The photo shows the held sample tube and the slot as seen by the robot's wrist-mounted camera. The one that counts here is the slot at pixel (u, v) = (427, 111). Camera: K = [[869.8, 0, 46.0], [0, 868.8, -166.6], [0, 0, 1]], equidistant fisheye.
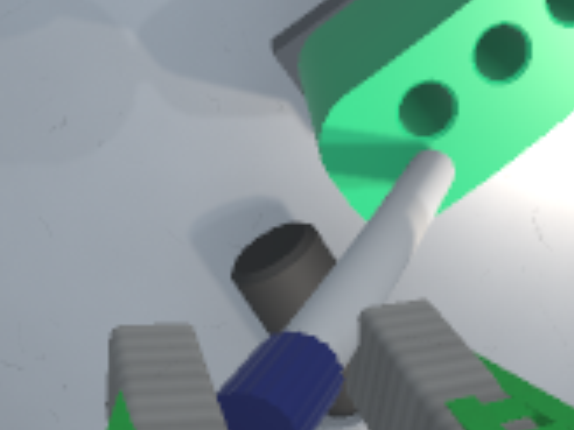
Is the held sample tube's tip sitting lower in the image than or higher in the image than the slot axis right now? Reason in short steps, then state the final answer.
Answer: Tip at (432, 170), slot at (427, 111)
Gap along the axis ≈ 2.8 mm
Pushed straight in, it lands at (429, 164)
Its miss has a component of 53.8 px down in the image
Scale that way ≈ 5.44 px/mm
Offset = 53.8 / 5.44 = 9.9 mm
=> Lower
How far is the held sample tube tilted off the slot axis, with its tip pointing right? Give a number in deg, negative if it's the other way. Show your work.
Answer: Tip at (432, 170)
50 mm back along its center line: (347, 302)
If it were straight, that would be at (512, 314)
The difference has a component of 160.2 px left
At about 7.99 px/mm, that's 160.2 / 7.99 = 20.1 mm
Its rear end leans asin(20.1 / 50) = 24° that way, so its tip points right
=> 24
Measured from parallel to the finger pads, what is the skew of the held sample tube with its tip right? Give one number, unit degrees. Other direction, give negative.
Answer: 37
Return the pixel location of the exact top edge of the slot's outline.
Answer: (429, 83)
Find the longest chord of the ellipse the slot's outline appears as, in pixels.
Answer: 58
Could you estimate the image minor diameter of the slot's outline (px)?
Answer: 51
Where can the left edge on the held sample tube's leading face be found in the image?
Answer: (411, 167)
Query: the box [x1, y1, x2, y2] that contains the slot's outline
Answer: [399, 83, 454, 138]
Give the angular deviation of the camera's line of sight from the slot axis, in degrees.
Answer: 22
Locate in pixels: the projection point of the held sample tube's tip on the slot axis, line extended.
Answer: (430, 116)
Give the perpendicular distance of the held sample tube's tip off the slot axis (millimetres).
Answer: 10.0
